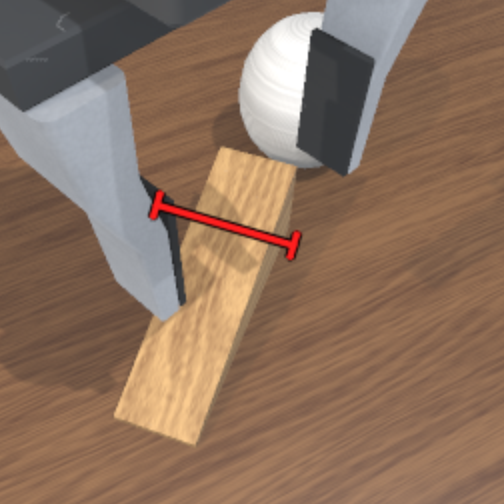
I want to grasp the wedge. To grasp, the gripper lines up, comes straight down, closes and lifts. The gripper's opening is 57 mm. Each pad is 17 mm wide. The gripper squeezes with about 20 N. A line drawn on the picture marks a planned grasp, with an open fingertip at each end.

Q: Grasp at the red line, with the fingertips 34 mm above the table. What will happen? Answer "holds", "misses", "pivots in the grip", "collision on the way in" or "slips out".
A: misses
